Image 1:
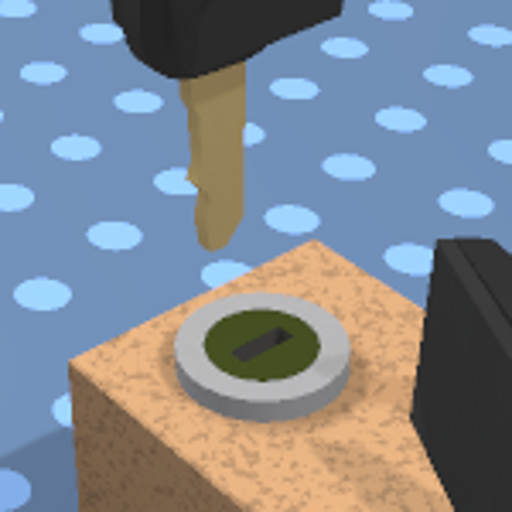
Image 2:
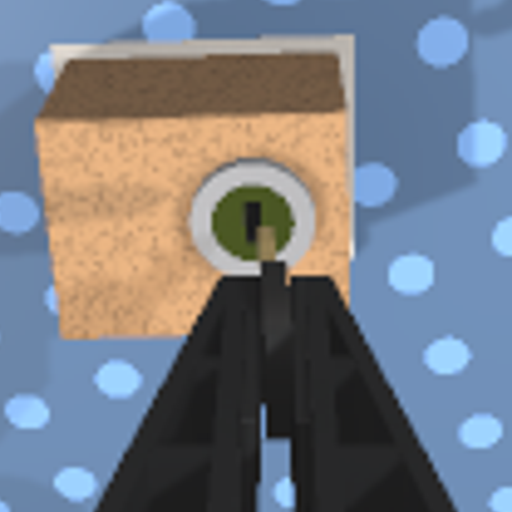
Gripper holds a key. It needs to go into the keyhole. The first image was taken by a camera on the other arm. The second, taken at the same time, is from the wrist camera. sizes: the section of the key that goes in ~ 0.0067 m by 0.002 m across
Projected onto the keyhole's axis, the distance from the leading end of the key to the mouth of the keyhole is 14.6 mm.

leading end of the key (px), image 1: (212, 245)
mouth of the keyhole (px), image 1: (261, 344)
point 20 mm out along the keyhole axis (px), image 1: (261, 196)
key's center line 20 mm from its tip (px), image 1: (212, 77)
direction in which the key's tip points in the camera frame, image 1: [0.10, 0.85, 0.52]
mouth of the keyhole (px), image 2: (252, 223)
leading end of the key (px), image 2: (265, 232)
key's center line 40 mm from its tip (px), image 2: (278, 391)
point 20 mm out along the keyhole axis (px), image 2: (250, 280)
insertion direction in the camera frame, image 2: [0.00, -0.44, 0.90]
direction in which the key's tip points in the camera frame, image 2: [-0.04, -0.48, 0.88]
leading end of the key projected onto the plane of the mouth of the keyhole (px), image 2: (266, 193)
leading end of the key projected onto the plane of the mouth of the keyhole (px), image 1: (214, 352)
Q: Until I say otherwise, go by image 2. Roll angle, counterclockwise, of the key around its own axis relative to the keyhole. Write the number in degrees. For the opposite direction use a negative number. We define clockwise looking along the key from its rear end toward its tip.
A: -2
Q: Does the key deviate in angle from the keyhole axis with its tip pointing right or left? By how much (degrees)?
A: left, 3°
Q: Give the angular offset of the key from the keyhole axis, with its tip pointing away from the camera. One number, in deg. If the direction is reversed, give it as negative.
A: -3
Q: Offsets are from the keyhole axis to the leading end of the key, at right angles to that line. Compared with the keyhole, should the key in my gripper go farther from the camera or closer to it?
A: It should go farther from the camera.
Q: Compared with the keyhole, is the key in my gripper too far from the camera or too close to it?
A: It's too close to the camera.
